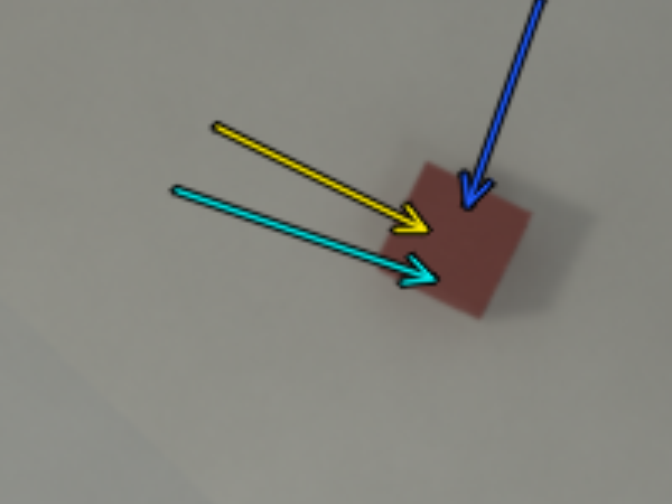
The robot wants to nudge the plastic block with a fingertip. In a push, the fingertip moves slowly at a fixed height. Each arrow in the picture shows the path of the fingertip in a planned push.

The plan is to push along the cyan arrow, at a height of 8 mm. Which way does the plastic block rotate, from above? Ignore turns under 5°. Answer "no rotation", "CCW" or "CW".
CCW

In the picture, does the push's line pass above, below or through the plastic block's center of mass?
Below it

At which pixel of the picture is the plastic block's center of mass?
(453, 242)

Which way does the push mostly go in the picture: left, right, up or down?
right

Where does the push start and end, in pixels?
From (175, 190) to (432, 278)
